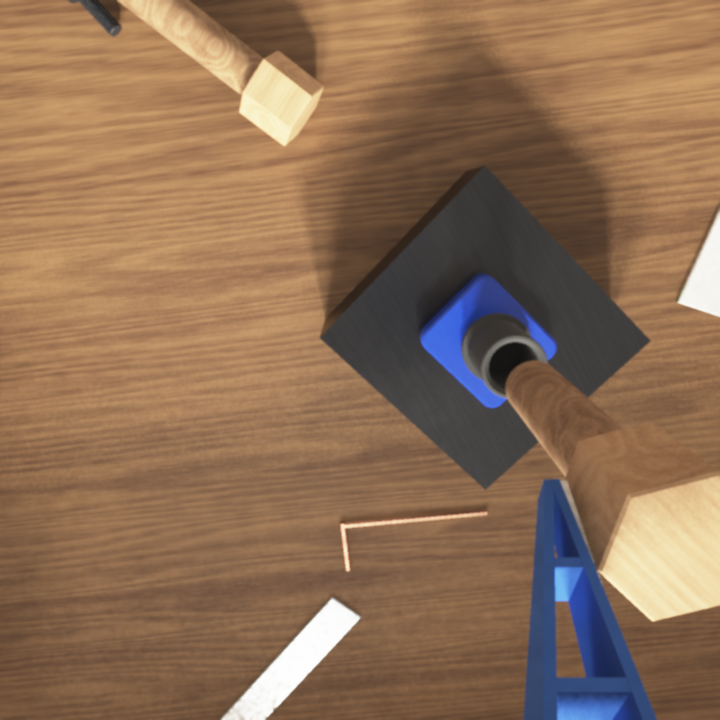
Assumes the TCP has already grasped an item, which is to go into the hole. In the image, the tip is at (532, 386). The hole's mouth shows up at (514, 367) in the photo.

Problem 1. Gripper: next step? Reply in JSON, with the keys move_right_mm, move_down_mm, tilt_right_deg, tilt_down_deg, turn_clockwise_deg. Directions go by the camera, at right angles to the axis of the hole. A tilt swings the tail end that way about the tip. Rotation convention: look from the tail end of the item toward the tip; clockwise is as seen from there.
{"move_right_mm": 0.1, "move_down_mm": 0.1, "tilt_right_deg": 0, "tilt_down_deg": 0, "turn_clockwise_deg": 0}
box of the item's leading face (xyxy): [505, 360, 559, 412]
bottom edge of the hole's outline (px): (513, 391)
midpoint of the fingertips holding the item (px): (632, 489)
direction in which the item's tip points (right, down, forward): [0.00, -0.26, 0.97]

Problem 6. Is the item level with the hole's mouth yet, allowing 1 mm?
no
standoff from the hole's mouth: 21 mm
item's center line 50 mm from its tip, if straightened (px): (597, 456)
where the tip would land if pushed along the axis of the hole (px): (514, 367)
